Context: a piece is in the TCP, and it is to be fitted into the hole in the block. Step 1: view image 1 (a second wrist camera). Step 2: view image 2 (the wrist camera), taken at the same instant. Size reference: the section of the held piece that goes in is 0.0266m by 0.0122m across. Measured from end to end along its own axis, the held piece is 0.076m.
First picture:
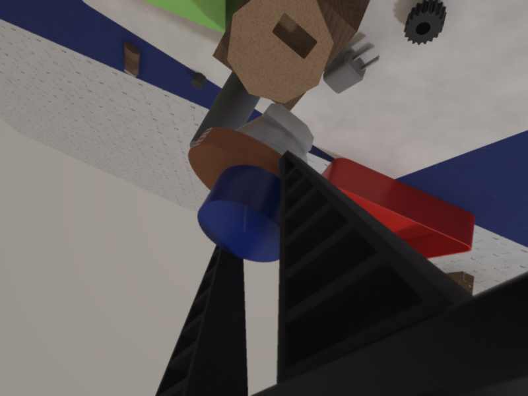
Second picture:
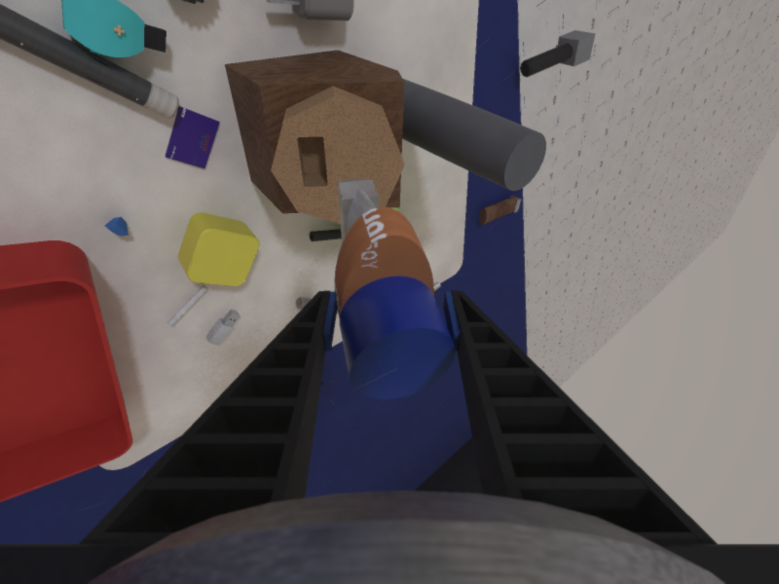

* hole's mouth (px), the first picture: (294, 36)
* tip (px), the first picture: (289, 120)
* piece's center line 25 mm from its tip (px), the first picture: (278, 146)
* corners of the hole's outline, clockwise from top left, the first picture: (284, 12), (317, 41), (304, 59), (271, 32)
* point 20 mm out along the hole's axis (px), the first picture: (293, 44)
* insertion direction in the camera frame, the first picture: [0.14, -0.66, 0.74]
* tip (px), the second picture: (352, 200)
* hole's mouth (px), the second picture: (313, 162)
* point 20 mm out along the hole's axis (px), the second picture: (312, 179)
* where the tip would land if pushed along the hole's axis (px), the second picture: (345, 133)
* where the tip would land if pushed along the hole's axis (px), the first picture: (295, 74)

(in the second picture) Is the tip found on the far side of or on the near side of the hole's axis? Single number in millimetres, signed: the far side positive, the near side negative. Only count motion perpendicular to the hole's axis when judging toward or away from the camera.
-16.3

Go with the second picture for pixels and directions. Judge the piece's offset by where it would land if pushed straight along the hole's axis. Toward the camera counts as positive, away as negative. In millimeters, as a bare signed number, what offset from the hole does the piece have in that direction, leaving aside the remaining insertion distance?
16.3

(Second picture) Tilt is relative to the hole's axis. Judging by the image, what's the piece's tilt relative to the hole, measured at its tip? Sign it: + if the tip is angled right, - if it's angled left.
-6.9°

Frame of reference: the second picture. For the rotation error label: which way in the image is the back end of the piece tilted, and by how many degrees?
Right, 6.9°

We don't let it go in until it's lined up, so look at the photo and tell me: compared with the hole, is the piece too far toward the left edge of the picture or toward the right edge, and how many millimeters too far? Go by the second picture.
Toward the right edge, 17.0 mm

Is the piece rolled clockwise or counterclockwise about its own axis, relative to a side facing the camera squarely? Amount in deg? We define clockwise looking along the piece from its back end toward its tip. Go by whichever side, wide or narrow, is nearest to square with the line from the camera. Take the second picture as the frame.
12.4° clockwise

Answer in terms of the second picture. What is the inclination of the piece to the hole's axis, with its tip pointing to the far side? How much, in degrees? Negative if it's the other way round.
-4.9

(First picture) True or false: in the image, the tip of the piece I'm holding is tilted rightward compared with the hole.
True
